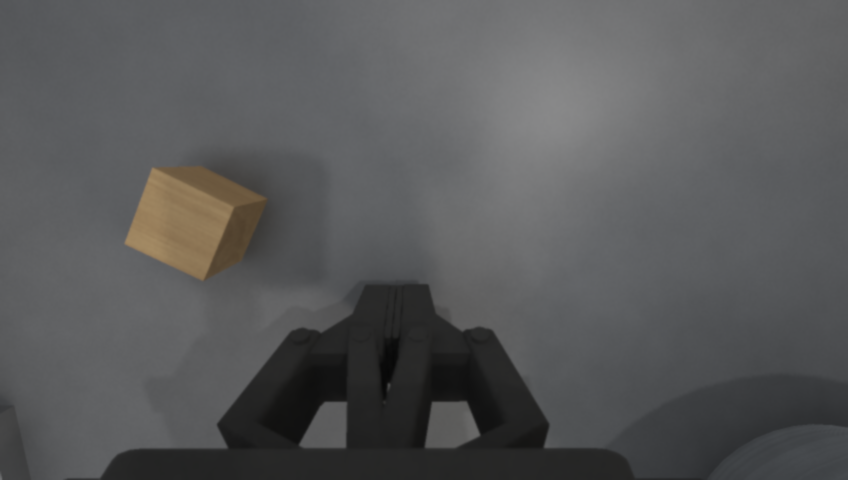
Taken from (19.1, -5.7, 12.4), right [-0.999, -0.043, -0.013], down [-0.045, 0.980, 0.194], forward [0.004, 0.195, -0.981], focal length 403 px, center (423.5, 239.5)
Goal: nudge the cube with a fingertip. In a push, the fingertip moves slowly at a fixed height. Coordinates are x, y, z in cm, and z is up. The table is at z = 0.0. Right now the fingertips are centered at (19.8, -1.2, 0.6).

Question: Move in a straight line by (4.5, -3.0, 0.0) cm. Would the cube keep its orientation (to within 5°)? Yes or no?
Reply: No

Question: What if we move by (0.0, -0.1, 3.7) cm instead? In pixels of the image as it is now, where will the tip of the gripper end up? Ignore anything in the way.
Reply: (385, 363)
